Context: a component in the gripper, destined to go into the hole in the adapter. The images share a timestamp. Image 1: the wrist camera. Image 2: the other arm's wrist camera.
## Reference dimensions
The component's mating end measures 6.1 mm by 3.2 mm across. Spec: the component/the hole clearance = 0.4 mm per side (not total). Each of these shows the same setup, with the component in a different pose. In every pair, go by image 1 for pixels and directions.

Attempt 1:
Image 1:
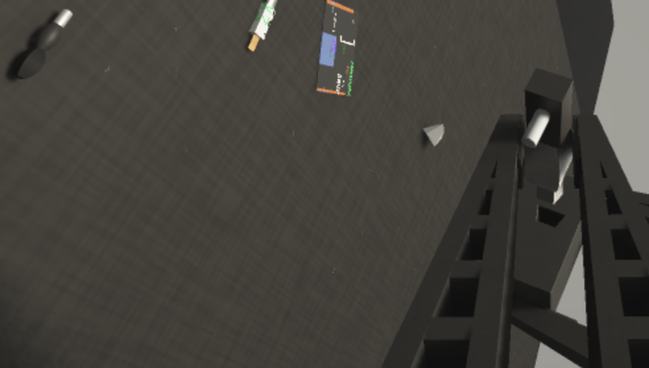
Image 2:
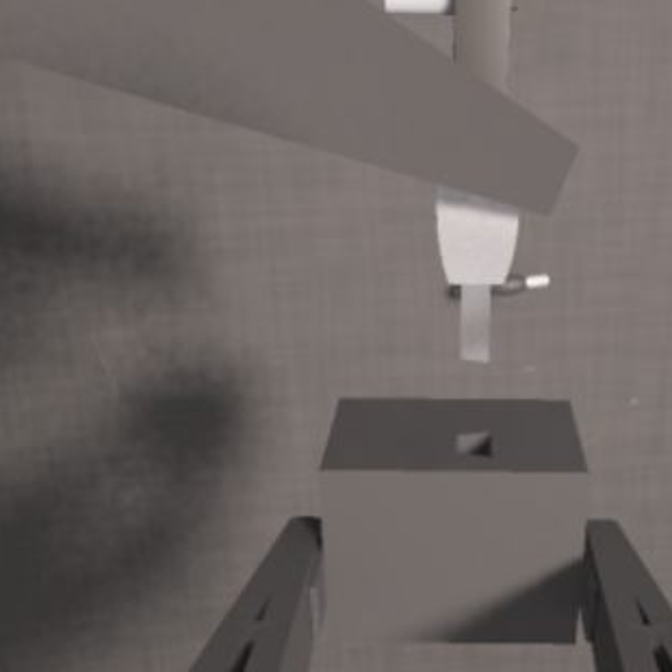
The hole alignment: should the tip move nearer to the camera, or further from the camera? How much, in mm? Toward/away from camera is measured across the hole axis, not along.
further, 0.2 mm

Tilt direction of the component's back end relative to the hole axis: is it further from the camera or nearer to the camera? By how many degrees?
further, 0.2 degrees

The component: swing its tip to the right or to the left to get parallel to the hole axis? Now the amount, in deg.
right, 0.1 degrees
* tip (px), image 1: (547, 196)
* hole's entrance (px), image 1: (548, 217)
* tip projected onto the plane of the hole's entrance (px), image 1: (547, 217)

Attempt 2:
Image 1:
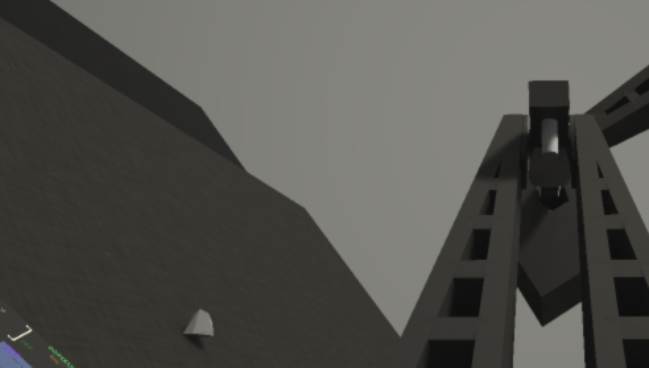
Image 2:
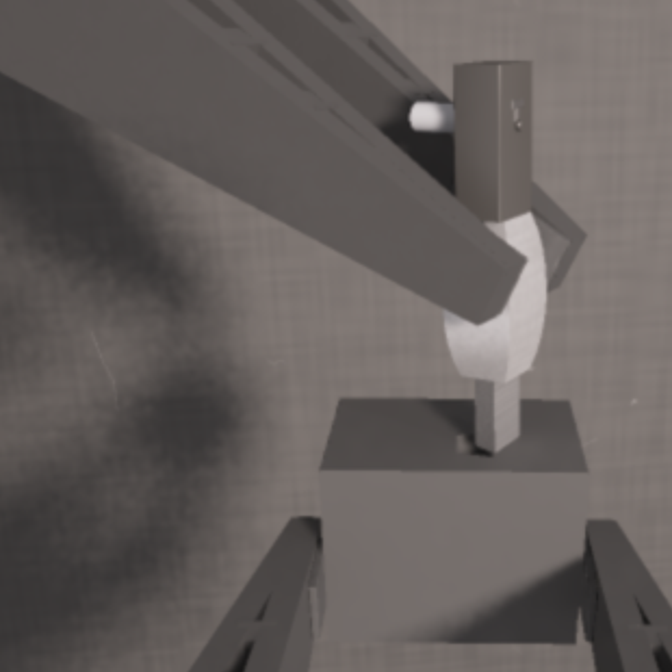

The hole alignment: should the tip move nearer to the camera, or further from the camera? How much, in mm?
nearer, 2.2 mm

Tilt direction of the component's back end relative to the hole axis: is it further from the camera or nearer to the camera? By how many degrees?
nearer, 2.4 degrees

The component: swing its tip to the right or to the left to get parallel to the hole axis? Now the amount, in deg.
0.0 degrees
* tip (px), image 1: (549, 190)
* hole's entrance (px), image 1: (555, 199)
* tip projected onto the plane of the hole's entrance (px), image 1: (549, 191)

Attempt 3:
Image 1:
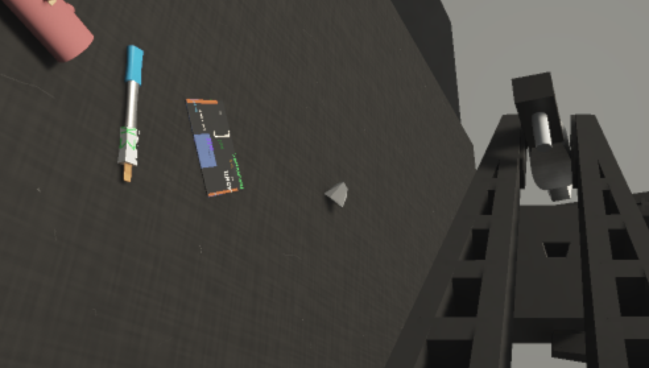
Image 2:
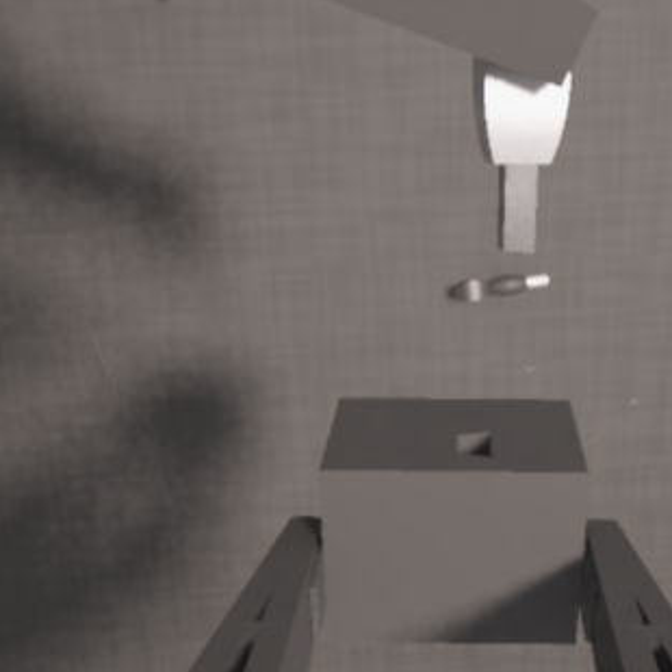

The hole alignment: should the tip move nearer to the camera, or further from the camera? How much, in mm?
nearer, 4.0 mm

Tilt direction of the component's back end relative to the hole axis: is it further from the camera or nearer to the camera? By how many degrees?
nearer, 0.3 degrees

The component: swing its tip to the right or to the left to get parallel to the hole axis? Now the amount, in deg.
left, 7.7 degrees
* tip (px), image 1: (560, 194)
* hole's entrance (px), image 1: (556, 249)
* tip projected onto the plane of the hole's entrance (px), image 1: (559, 235)

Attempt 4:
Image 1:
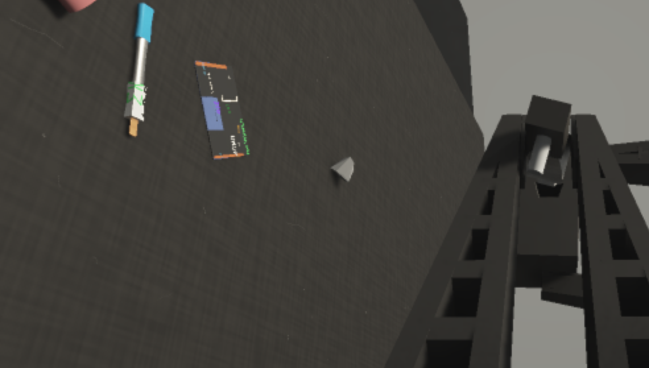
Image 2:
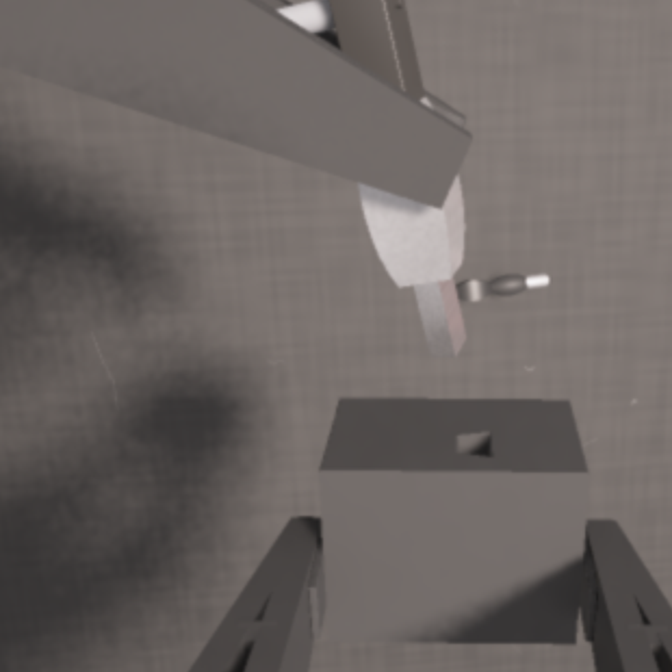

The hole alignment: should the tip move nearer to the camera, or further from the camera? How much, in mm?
further, 3.2 mm

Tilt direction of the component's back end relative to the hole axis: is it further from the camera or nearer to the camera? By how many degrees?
nearer, 12.8 degrees

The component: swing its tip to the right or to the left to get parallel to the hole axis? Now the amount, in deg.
right, 0.2 degrees
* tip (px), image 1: (547, 178)
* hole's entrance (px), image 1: (548, 190)
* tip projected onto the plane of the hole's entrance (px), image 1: (547, 201)
